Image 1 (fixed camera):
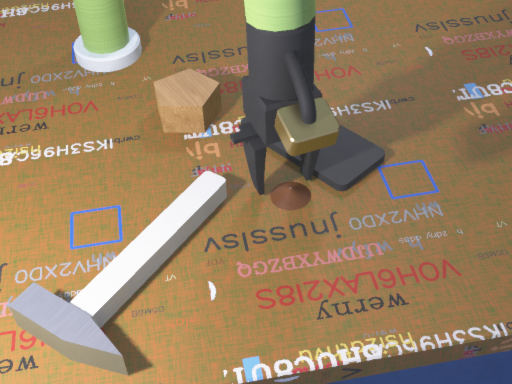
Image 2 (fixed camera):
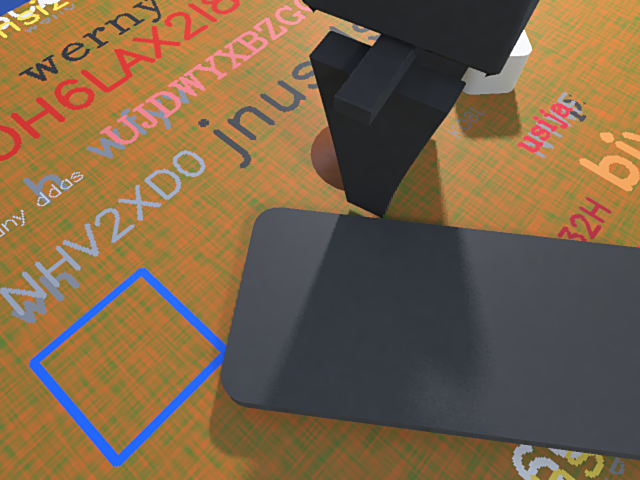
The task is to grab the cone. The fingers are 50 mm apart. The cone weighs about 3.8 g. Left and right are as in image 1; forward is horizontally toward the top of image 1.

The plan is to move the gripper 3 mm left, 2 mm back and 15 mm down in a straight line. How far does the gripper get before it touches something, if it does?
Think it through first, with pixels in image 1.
Path of the gripper's tip: [282, 182] to [280, 194]
Height above the table: 4 mm to -11 mm
After 4 mm, a finger hits the table at [306, 184].
Answer: About 4 mm
